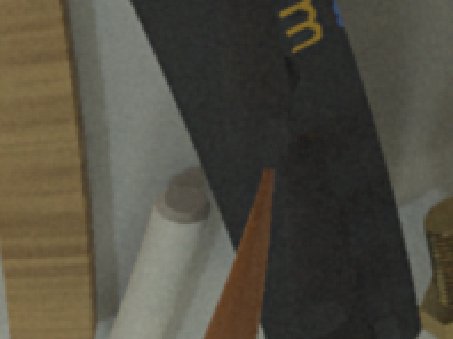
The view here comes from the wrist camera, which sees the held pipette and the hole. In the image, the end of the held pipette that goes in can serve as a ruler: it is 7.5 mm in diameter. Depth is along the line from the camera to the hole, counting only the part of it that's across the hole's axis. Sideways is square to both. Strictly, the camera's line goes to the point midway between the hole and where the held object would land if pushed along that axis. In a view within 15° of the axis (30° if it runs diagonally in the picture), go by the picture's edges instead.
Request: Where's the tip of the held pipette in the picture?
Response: (268, 172)
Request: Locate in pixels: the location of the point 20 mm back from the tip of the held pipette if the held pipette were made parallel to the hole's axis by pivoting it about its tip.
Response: (276, 267)
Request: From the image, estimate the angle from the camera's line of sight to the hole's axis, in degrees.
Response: 33
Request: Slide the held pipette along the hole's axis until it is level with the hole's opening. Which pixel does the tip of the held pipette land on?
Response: (257, 83)
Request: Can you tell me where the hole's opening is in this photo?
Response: (274, 79)
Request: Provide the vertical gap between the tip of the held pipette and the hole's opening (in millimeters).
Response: 24.3
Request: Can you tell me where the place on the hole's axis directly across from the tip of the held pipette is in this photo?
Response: (288, 168)
